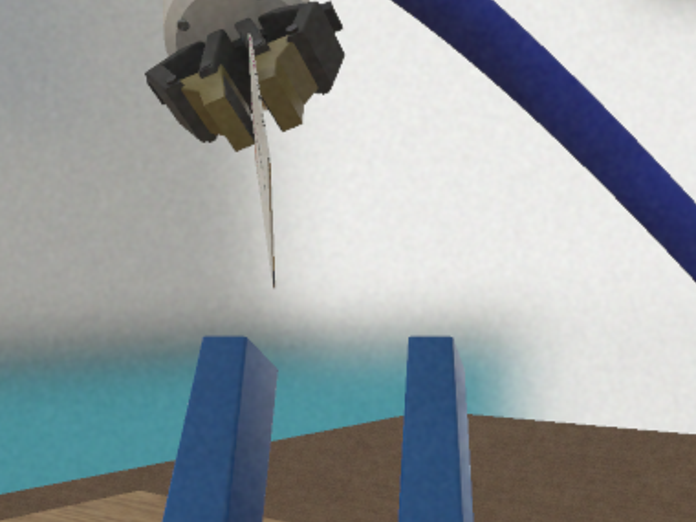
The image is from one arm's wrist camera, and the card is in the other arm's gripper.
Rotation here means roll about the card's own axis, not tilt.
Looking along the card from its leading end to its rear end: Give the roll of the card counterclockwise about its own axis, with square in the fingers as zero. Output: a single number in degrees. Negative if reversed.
-27

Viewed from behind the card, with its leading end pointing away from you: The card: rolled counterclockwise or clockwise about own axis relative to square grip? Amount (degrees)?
Counterclockwise, 27°

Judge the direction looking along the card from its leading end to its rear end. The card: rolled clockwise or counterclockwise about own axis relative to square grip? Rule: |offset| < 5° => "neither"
Clockwise
